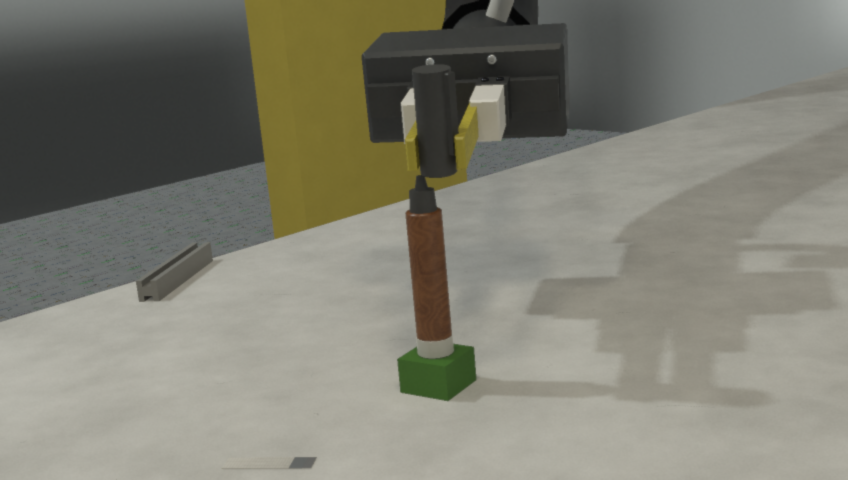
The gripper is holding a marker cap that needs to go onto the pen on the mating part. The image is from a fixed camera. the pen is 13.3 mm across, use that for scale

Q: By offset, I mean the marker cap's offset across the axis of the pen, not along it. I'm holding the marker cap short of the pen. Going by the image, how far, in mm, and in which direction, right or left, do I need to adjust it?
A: 8.9 mm, left
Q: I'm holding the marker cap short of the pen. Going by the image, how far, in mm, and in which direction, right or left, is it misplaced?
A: 8.9 mm, right
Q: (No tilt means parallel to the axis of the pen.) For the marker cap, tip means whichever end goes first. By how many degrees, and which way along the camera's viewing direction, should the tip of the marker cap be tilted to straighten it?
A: 7° toward the camera
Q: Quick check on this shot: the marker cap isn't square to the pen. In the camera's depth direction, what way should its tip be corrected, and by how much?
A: Toward the camera, 7°
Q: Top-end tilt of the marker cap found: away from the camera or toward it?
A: The top end is tilted 7° toward the camera.
